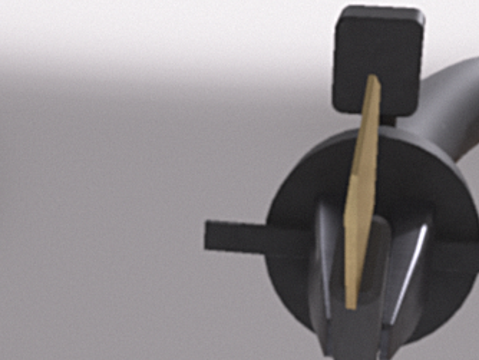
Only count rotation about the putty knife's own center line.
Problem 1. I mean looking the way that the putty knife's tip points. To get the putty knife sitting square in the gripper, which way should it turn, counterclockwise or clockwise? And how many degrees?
clockwise, 4°
